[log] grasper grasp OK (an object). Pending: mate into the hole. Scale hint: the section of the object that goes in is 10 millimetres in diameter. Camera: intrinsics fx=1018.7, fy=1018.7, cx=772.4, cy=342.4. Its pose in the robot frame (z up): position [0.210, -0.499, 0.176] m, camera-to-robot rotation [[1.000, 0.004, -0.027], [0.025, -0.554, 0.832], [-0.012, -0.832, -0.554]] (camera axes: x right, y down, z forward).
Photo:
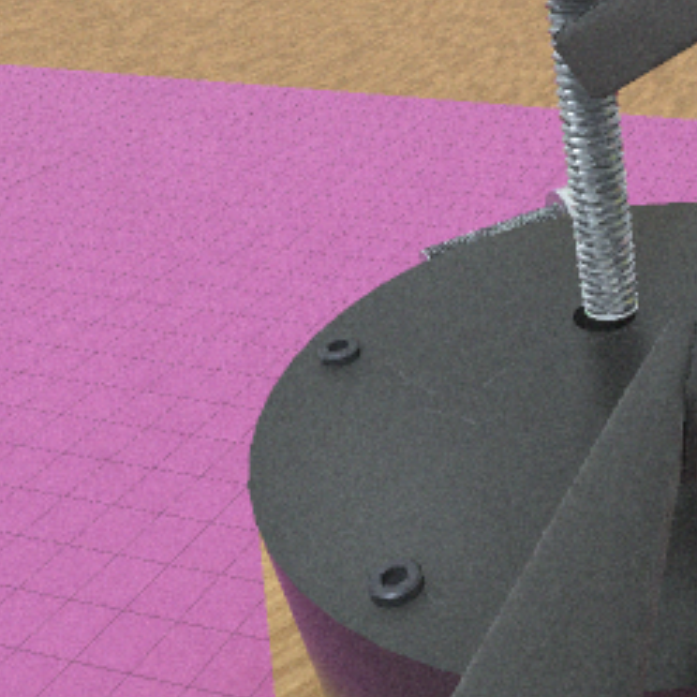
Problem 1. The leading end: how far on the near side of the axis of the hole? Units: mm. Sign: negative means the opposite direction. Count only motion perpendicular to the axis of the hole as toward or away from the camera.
-1.2
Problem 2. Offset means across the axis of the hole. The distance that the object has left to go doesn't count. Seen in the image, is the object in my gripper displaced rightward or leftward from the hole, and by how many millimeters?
Rightward, 1.3 mm
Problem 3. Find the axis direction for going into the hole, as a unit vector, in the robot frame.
[0.00, 0.00, -1.00]
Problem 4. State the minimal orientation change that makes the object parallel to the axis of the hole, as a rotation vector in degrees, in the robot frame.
[2, 0, 0]
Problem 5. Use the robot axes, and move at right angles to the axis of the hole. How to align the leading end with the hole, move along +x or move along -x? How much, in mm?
-x, 1.0 mm
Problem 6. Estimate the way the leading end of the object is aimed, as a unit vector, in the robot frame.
[0.00, -0.04, -1.00]
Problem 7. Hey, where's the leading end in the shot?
(611, 308)
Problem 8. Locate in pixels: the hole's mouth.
(604, 314)
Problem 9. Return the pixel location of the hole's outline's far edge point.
(602, 298)
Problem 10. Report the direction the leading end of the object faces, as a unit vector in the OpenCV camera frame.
[0.02, 0.85, 0.52]
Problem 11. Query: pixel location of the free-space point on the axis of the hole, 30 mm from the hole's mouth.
(585, 155)
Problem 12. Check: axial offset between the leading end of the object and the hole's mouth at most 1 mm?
yes
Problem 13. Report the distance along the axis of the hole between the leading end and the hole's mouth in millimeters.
0.3 mm
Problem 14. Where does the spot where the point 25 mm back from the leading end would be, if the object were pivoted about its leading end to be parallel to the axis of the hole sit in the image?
(596, 178)
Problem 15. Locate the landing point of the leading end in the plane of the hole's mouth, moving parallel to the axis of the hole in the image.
(611, 310)
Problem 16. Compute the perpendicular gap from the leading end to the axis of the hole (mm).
1.8 mm
